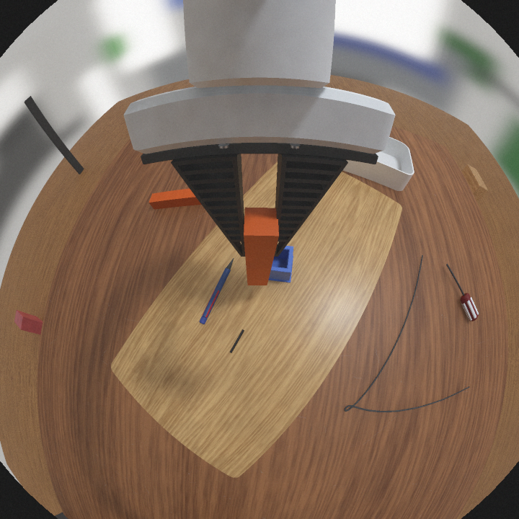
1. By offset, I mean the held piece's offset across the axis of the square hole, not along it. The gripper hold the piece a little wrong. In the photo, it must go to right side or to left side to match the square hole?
Right side
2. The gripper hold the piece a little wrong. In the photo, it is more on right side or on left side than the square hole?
Left side
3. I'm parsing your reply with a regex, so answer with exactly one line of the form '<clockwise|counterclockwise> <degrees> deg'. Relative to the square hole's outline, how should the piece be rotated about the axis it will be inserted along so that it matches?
clockwise 9 deg
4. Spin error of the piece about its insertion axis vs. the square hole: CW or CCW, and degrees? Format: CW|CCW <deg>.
CCW 9
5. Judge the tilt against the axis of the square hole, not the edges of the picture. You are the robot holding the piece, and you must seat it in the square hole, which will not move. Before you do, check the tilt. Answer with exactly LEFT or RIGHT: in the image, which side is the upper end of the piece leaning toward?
RIGHT
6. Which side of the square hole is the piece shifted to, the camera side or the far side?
The camera side, 25.5 mm.
